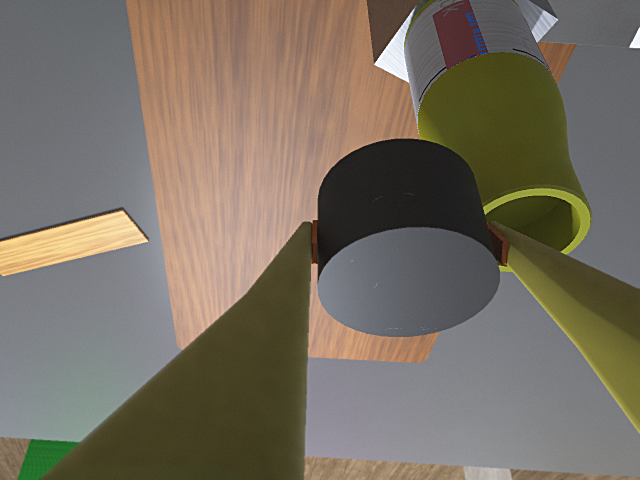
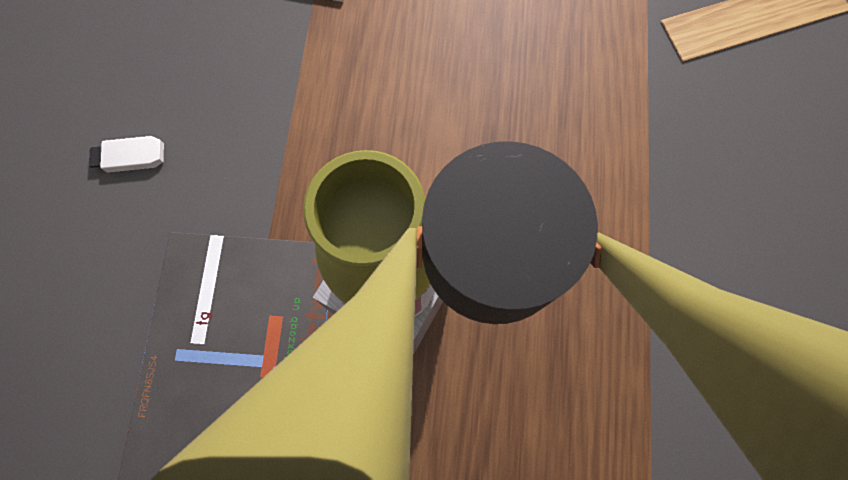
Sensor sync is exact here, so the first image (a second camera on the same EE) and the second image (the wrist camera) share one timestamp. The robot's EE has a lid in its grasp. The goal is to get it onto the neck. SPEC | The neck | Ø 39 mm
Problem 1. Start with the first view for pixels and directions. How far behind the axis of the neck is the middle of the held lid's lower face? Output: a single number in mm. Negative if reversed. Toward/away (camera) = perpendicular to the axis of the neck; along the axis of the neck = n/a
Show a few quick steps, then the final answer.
The first view: leading end at (396, 200), neck at (524, 233)
The second view: leading end at (494, 252), neck at (364, 205)
Let g be the gap along the axis, d the offset away from the first view's camera, and s the offset to the right in the first view
s ≈ -33.3 mm
In the first view it looks -18.8 mm out along the axis: 0.77 g + 0.63 d + 0.07 s = -18.8
In the second view it looks -25.4 mm out along the axis: 0.35 g + 0.94 d - 0.01 s = -25.4
Solving: g = 1.5 mm, d = -27.9 mm
Answer: -27.9
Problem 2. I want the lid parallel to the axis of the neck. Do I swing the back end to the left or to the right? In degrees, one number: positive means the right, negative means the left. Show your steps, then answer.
Leading end at (396, 200)
30 mm back along its center line: (407, 285)
If it were straight, that would be at (407, 285)
The difference has a component of 0.0 px to the right
At about 4.07 px/mm, that's 0.0 / 4.07 = 0.0 mm
Its back end leans asin(0.0 / 30) = 0° that way
Answer: 0
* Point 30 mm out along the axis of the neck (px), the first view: (551, 316)
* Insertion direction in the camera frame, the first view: [0.00, -0.74, 0.67]
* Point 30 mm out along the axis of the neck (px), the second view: (352, 167)
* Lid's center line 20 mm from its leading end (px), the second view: (503, 233)
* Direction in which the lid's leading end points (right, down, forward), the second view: [0.00, 0.27, 0.96]
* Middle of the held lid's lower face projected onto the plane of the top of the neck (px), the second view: (493, 253)
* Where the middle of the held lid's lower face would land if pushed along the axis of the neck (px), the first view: (395, 196)
